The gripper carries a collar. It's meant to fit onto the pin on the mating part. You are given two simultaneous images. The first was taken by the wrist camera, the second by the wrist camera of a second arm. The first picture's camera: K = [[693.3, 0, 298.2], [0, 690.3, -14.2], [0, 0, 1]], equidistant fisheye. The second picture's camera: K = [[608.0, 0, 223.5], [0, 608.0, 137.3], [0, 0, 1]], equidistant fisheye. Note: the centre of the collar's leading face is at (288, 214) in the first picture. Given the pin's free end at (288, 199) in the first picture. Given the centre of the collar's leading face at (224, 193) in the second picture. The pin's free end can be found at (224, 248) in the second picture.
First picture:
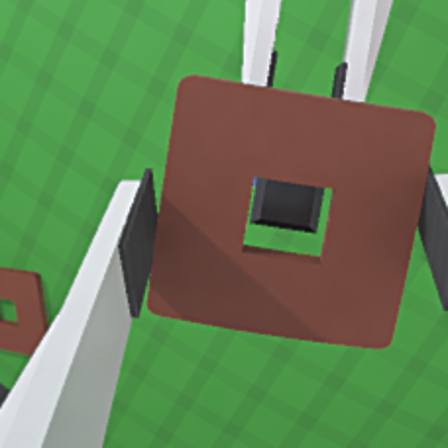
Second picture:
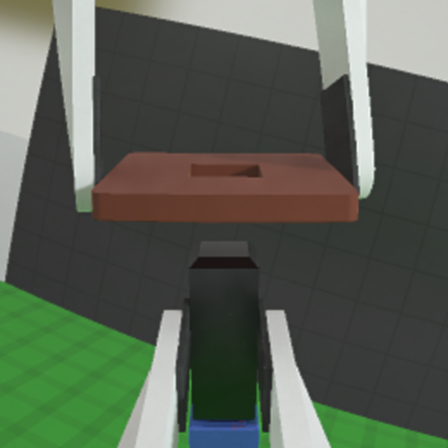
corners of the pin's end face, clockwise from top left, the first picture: (267, 171), (317, 179), (309, 226), (259, 218)
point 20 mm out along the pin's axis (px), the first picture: (289, 225)
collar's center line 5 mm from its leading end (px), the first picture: (288, 221)
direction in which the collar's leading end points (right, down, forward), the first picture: [-0.01, 0.06, 1.00]
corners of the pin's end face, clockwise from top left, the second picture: (200, 241), (247, 241), (249, 256), (198, 256)
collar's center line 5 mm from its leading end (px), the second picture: (224, 170)
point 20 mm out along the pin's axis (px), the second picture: (224, 157)
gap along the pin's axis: 12.1 mm
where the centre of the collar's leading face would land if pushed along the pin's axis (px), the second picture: (224, 248)
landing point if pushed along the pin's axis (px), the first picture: (287, 199)
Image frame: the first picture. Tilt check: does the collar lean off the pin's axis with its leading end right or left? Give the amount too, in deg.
0 deg
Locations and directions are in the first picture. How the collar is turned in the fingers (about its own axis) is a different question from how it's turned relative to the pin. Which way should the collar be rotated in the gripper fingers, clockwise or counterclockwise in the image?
Counterclockwise
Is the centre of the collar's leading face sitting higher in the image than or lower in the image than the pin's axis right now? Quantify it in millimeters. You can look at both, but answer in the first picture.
lower, 0.1 mm
